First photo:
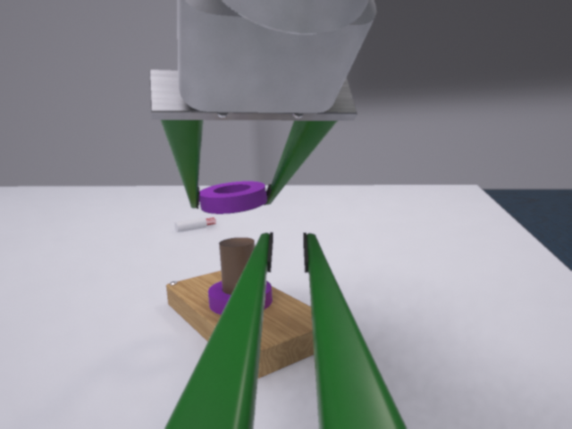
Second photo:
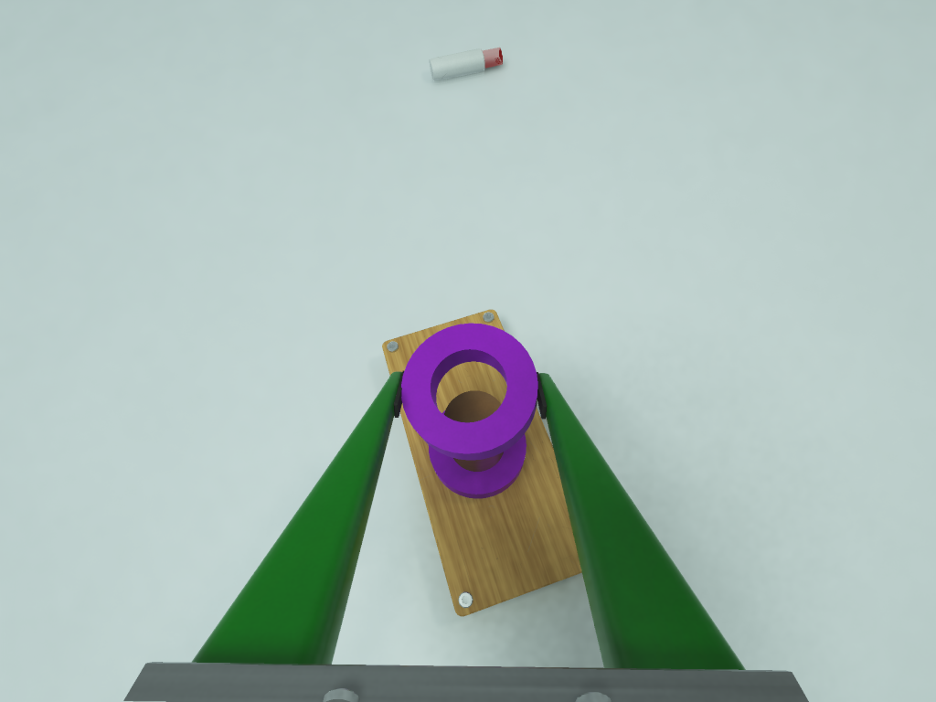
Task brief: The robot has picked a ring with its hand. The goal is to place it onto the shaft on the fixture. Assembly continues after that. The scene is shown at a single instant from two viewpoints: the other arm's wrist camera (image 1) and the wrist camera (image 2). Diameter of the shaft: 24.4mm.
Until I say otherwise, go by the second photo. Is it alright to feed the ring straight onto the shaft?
No. Tilt the ring's top 4° right and 3° farther from the camera, pivoting on its bottom. Then guide it straight on.
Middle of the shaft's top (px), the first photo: [236, 241]
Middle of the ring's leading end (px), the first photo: [234, 204]
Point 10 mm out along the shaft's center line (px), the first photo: [235, 227]
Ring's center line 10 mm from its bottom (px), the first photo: [232, 189]
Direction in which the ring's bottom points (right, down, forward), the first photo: [0.09, 0.95, 0.29]
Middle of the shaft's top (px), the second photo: [474, 419]
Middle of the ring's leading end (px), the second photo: [472, 395]
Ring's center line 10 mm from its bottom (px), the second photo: [468, 385]
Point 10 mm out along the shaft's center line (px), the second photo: [473, 410]
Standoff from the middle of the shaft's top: 25.9 mm
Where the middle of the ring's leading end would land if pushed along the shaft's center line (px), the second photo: [474, 420]
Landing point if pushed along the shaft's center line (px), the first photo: [236, 241]
